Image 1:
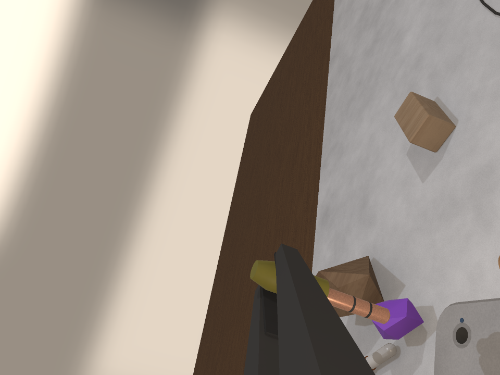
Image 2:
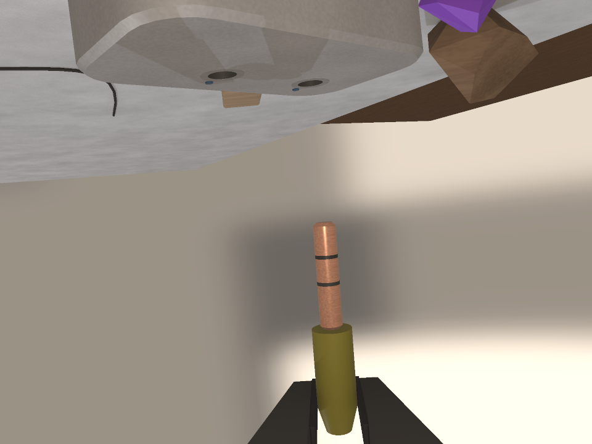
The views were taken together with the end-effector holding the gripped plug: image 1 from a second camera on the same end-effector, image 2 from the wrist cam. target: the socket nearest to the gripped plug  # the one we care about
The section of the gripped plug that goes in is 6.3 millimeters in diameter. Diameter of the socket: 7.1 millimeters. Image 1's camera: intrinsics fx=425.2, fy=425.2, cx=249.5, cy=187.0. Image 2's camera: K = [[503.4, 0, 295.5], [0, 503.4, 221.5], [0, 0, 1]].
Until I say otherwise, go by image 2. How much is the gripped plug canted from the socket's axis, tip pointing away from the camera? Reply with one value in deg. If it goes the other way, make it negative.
-1.3
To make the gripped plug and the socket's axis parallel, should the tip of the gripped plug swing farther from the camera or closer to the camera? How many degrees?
Farther, 1.3°
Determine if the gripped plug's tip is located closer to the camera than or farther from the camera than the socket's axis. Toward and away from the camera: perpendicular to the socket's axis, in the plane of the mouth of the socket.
Closer
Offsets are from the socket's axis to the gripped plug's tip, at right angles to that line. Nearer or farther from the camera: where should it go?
farther
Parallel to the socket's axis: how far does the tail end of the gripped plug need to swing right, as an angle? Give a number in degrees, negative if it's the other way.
2.2
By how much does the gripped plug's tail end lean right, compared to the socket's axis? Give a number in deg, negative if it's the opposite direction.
-2.2
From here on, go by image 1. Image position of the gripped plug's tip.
(386, 316)
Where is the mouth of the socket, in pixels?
(461, 335)
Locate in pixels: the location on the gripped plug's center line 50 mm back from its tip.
(276, 277)
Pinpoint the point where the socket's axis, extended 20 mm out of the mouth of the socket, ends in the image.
(422, 323)
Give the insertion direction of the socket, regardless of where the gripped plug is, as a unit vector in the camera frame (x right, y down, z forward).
[0.93, 0.32, 0.20]
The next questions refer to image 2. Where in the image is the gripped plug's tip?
(323, 222)
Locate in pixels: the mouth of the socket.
(310, 83)
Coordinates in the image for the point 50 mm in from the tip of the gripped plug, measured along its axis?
(336, 397)
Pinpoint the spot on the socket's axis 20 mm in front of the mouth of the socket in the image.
(318, 154)
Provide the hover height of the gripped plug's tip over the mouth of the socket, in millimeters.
39.2 mm
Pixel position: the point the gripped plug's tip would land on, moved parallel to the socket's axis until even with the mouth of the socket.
(308, 80)
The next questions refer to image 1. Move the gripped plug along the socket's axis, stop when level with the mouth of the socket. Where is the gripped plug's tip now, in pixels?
(466, 340)
